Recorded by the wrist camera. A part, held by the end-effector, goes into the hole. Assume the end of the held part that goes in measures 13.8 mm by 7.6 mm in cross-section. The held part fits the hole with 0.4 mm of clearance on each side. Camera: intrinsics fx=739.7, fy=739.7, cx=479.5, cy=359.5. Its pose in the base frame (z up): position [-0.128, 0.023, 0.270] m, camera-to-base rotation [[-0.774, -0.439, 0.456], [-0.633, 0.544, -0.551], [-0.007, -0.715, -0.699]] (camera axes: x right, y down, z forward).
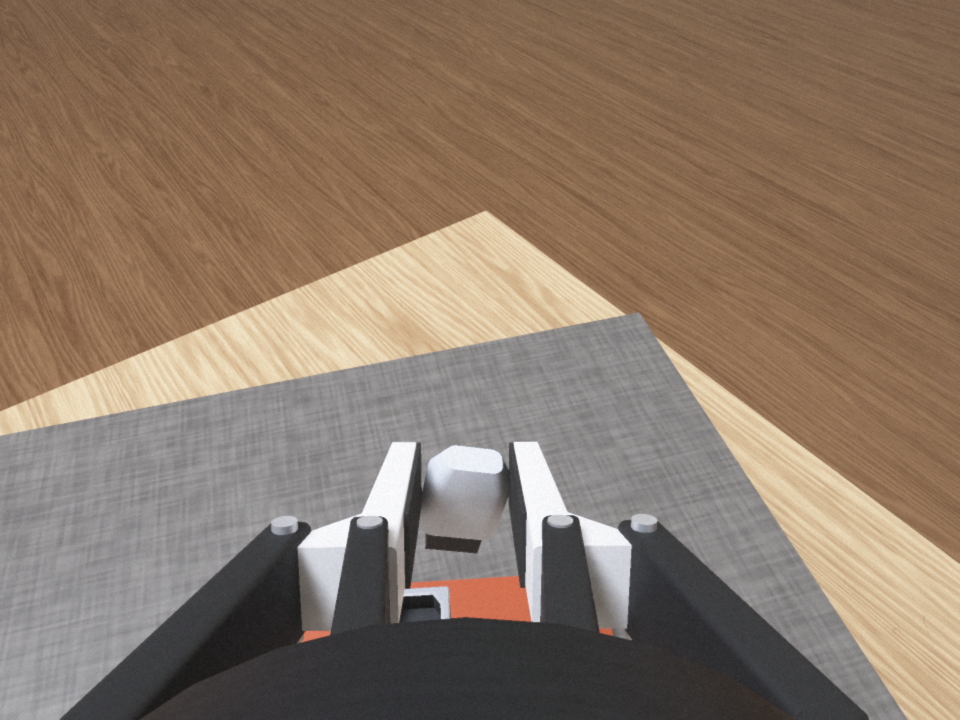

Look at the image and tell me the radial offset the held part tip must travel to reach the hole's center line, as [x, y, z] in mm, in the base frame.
[8.1, 8.4, 0.0]
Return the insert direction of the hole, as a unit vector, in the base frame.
[0.00, 0.00, -1.00]
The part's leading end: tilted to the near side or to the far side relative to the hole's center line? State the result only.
Near side
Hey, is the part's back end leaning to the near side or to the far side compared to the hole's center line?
Far side
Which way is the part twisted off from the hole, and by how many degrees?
Clockwise, 2°
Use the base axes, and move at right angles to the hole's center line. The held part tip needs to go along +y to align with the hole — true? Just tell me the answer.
Yes
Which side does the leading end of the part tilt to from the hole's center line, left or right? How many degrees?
Left, 12°
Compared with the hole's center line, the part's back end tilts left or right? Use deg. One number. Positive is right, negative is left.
+12
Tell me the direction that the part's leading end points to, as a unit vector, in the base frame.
[0.12, 0.18, -0.98]
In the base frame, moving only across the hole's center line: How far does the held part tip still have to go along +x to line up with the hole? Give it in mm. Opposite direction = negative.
+8.1
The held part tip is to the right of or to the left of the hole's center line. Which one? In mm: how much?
Right, 11.7 mm
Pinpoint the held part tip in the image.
(451, 539)
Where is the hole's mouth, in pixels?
(416, 608)
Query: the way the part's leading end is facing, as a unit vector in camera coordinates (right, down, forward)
[-0.19, 0.74, 0.64]
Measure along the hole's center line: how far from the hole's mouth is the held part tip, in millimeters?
35.3 mm
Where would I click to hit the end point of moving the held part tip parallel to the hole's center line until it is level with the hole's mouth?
(455, 604)
